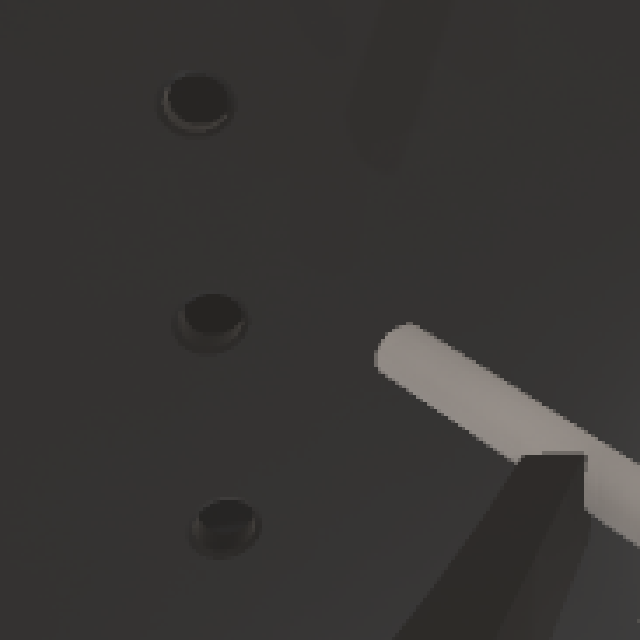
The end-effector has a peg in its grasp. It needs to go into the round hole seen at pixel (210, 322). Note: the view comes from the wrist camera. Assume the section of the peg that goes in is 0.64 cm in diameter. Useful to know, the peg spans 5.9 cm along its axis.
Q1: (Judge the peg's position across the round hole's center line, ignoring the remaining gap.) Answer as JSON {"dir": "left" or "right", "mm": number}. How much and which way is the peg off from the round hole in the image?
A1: {"dir": "right", "mm": 20}

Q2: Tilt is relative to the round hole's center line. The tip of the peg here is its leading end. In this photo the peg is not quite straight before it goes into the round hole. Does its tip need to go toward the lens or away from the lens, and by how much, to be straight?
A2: Away from the lens, 8.4°

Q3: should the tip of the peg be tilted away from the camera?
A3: yes

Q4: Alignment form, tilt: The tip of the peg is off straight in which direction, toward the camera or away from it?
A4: The tip is off straight by 8.4° toward the camera.

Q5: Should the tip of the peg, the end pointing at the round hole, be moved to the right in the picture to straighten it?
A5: Yes

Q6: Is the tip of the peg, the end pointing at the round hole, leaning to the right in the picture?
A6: No
